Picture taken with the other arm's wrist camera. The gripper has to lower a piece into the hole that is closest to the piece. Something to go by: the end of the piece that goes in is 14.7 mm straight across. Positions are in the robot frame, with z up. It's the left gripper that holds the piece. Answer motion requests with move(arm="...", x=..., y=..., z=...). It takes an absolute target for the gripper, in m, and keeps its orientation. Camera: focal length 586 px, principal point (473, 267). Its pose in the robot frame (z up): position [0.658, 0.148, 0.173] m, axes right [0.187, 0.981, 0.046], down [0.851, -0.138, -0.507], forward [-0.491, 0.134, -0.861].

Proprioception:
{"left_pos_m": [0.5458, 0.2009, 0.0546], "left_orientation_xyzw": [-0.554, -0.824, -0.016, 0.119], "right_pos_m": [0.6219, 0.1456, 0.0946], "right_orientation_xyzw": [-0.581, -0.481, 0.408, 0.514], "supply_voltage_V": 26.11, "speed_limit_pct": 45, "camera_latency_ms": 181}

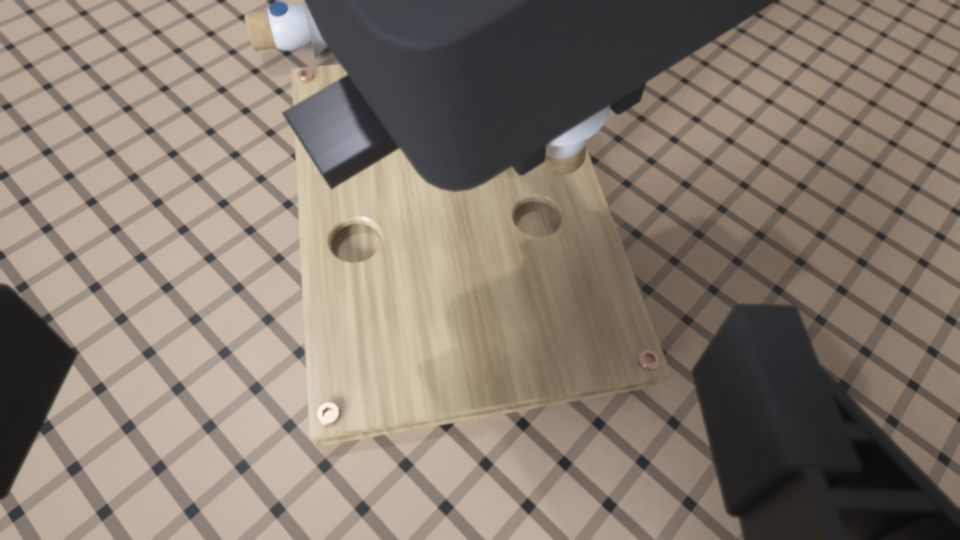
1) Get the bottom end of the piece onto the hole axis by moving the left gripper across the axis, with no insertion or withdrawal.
move(arm="left", x=0.5496, y=0.1958, z=0.0546)
